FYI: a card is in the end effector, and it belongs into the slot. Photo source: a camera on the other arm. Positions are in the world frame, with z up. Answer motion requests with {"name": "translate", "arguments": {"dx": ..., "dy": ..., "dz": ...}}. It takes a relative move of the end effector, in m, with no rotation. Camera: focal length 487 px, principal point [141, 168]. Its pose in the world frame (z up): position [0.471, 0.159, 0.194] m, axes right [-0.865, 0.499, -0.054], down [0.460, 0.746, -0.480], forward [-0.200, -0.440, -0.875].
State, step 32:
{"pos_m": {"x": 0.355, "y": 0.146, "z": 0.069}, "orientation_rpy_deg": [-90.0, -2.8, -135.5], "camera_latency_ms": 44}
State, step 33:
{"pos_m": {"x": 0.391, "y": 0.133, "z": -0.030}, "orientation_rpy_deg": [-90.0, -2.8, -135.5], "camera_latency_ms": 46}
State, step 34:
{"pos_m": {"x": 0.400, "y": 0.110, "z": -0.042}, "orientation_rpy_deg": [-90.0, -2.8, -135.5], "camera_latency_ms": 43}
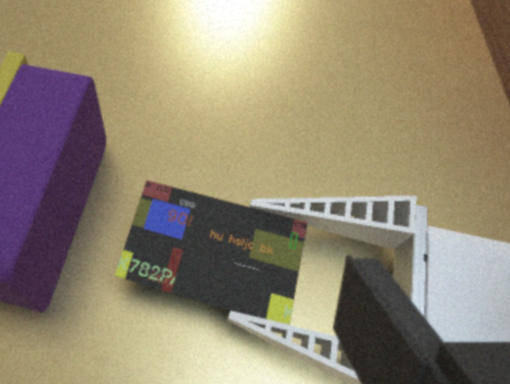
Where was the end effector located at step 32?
{"x": 0.355, "y": 0.146, "z": 0.069}
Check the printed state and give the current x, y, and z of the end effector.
{"x": 0.400, "y": 0.110, "z": -0.042}
